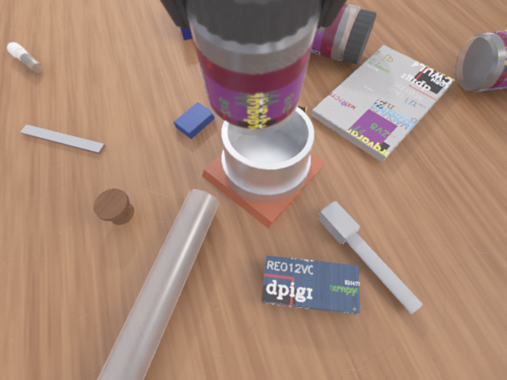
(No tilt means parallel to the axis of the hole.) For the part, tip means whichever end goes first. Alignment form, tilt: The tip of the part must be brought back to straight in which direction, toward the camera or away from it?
The tip must be brought back 12° toward the camera.
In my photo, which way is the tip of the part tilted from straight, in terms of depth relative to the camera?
Away from the camera
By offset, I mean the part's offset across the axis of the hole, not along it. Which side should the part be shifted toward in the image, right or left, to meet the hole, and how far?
Right, 8.0 mm
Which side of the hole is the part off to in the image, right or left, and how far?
Left, 8.0 mm
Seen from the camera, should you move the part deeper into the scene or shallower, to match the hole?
Deeper
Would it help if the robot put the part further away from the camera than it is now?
Yes
